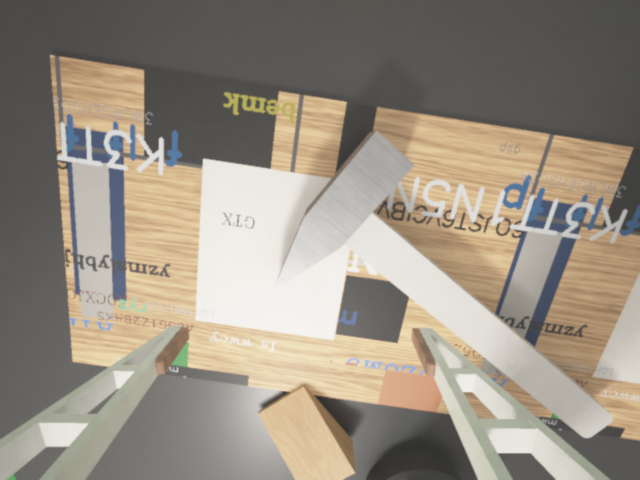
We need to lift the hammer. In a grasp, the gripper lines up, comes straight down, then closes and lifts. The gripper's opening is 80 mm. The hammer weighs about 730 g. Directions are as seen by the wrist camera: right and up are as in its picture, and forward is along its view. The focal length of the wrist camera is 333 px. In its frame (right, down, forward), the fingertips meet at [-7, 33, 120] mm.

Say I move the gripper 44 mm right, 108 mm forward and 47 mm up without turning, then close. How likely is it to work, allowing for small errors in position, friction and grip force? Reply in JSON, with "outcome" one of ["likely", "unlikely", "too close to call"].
{"outcome": "unlikely"}

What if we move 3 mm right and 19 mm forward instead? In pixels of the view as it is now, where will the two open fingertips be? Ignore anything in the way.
[215, 319] and [406, 320]

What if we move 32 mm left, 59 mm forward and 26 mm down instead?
[173, 349] and [321, 350]

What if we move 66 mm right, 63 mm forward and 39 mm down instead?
[353, 371] and [499, 372]

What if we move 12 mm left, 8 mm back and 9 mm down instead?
[144, 366] and [381, 368]
